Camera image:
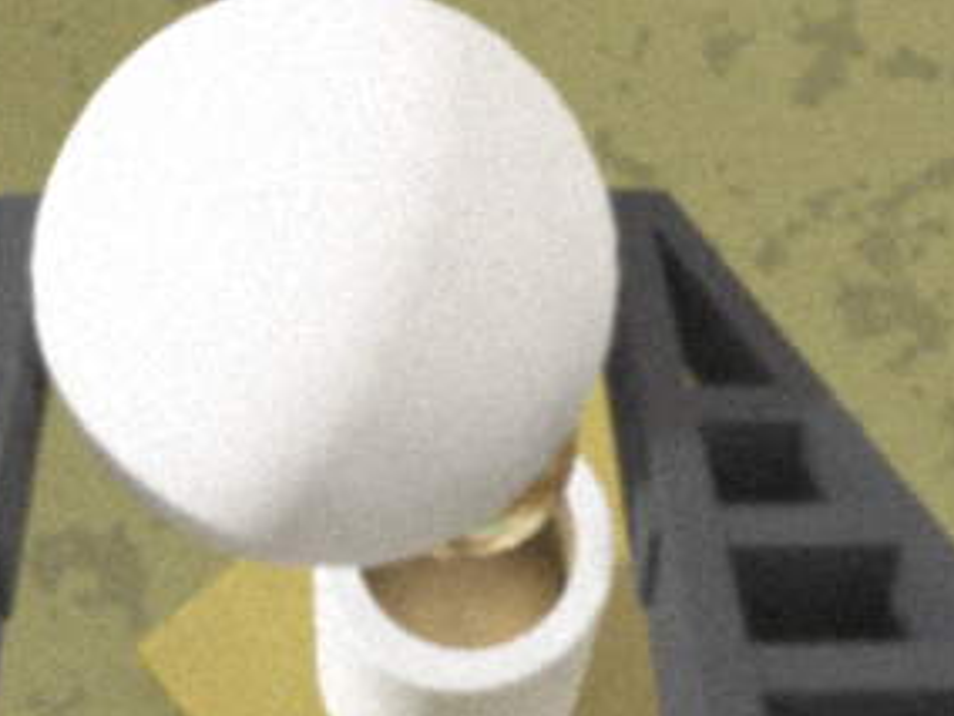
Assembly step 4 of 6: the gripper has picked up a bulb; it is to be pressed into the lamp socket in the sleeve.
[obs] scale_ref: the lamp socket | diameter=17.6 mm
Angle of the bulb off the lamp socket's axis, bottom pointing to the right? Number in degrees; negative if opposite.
15
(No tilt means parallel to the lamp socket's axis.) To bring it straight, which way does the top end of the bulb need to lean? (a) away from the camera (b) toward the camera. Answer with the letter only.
a
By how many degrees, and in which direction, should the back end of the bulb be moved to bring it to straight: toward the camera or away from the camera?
8°, away from the camera
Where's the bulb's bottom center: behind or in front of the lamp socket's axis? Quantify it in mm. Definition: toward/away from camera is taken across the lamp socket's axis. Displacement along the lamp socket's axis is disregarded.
behind, 2.7 mm
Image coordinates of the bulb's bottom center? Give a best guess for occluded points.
(471,447)
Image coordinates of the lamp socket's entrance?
(465,537)
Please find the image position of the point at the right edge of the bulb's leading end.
(572,454)
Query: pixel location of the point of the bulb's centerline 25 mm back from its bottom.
(383,337)
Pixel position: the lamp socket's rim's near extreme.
(451,650)
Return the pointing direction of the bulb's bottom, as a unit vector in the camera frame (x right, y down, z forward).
[0.24, 0.49, 0.84]
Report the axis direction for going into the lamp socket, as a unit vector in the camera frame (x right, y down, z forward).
[-0.04, 0.59, 0.81]
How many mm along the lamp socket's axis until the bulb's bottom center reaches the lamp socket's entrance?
11.5 mm
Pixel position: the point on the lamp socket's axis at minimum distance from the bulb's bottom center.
(473,482)
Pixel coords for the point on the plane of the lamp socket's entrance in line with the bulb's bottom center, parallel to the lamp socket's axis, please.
(464,504)
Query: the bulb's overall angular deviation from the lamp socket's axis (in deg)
17°
